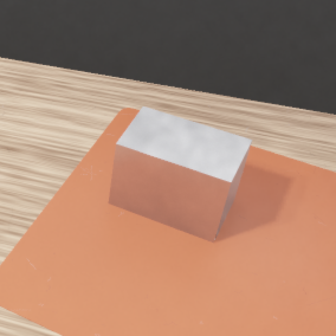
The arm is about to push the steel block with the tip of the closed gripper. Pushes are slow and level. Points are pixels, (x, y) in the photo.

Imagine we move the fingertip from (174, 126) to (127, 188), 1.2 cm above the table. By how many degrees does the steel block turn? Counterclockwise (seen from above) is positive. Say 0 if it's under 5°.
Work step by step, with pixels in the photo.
In the photo, it goes mostly down.
The center of mass is at (177, 172). Projected to the push's height, it's at (173, 189).
The push's line passes left of the center of mass.
Pushing down, left of the center of mass, turns it counterclockwise.
Answer: 60
